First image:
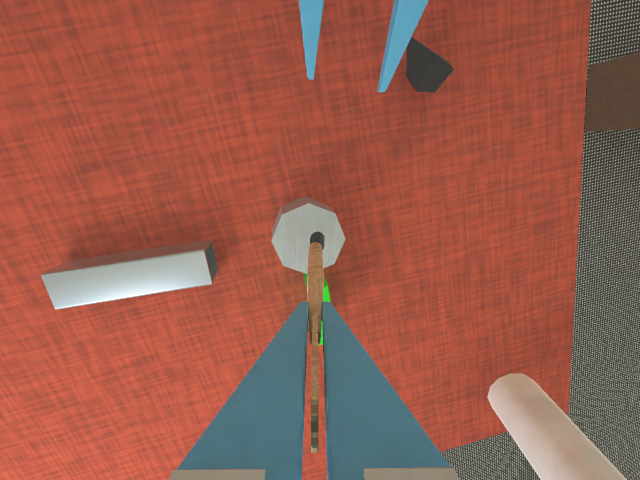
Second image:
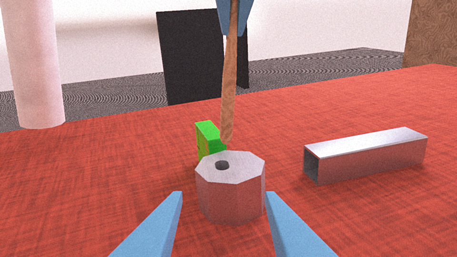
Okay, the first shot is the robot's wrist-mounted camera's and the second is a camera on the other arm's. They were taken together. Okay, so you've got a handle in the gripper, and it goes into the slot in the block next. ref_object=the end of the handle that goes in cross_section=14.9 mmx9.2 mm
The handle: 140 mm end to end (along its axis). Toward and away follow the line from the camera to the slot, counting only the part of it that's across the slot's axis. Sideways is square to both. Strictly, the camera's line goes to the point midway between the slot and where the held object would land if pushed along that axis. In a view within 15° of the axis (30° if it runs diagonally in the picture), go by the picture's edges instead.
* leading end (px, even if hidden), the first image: (315, 250)
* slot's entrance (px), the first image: (317, 242)
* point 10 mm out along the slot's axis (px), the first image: (318, 246)
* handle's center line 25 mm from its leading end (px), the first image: (315, 263)
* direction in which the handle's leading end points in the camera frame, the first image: [-0.01, -0.29, 0.96]
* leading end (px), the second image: (225, 141)
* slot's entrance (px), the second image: (222, 165)
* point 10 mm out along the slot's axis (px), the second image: (221, 154)
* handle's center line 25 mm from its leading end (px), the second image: (227, 111)
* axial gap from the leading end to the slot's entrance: 20.0 mm
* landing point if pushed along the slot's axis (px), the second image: (226, 164)
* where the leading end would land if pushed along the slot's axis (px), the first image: (312, 242)

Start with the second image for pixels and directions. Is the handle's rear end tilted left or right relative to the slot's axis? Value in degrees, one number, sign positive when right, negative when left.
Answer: +7

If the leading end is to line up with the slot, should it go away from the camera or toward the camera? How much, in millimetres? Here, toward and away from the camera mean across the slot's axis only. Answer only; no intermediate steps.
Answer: 0.6 mm toward

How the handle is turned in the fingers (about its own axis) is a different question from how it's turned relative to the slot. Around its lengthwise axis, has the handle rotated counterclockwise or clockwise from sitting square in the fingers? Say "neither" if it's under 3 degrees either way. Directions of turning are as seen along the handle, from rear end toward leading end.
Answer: neither

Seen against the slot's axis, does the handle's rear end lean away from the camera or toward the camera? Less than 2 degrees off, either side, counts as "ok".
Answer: ok

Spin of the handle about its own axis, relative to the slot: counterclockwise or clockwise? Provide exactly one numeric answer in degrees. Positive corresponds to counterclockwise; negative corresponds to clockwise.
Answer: 0

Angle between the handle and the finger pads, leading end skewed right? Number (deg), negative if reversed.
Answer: 0
